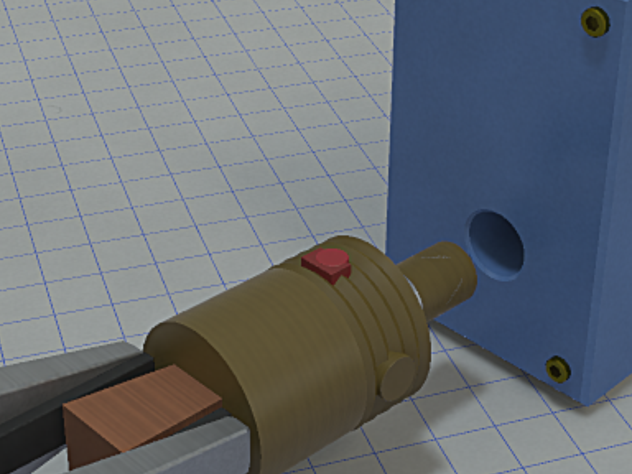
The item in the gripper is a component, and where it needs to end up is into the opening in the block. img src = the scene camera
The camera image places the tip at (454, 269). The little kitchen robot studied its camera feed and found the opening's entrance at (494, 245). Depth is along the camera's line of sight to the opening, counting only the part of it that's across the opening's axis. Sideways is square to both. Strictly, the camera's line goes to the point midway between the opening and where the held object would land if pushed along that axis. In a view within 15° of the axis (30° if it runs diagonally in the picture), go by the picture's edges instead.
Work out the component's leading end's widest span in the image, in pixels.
61
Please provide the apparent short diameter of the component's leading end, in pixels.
38
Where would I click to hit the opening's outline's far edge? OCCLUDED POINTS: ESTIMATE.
(474, 257)
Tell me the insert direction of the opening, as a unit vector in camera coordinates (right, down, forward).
[0.70, -0.32, 0.64]
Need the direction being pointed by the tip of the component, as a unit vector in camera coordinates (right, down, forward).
[0.72, -0.29, 0.63]
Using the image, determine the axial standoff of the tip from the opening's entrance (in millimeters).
10
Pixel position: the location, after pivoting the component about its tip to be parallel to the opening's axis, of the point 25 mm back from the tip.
(347, 335)
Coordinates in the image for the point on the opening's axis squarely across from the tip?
(456, 268)
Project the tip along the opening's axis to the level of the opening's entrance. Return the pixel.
(492, 246)
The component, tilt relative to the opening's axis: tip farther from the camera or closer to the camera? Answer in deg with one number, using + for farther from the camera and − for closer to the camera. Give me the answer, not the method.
-1
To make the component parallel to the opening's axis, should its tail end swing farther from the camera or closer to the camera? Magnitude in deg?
1° closer
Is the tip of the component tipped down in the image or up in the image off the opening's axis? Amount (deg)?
2° down
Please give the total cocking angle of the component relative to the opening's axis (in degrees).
2
